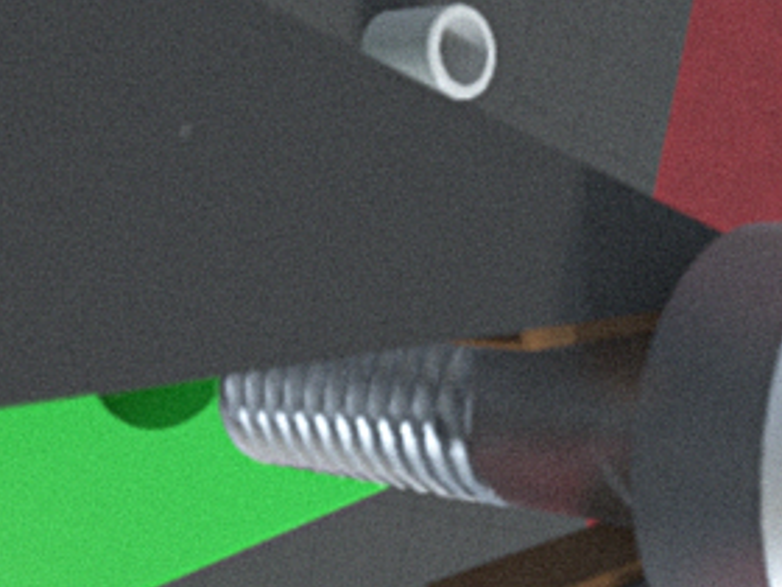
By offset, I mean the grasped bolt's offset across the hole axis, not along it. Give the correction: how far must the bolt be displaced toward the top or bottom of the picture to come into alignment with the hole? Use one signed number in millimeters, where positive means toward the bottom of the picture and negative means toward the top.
-2.5 mm
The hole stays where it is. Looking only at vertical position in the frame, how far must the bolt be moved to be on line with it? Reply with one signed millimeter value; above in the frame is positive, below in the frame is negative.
+2.5 mm
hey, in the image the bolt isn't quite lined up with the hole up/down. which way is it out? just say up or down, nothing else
down
